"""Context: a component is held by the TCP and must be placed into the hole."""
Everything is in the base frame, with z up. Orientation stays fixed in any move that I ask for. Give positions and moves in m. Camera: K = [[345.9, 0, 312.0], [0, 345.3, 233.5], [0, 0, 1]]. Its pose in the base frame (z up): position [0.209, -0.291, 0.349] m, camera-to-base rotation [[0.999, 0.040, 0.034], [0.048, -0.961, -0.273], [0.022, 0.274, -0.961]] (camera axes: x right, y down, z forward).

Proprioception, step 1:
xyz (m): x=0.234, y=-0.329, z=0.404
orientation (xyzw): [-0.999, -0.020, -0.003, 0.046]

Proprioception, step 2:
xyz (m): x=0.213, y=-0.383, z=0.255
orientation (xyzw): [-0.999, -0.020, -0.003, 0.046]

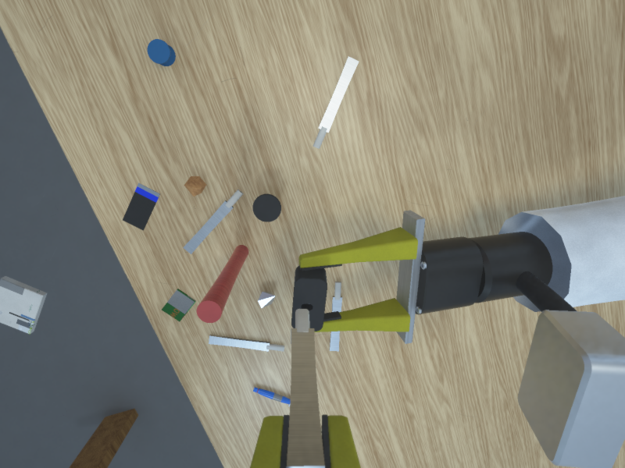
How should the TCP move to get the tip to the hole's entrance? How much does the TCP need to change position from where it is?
x=0.003, y=-0.014, z=-0.031
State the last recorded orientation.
[-0.999, -0.020, -0.003, 0.046]
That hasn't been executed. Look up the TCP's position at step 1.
x=0.234, y=-0.329, z=0.404
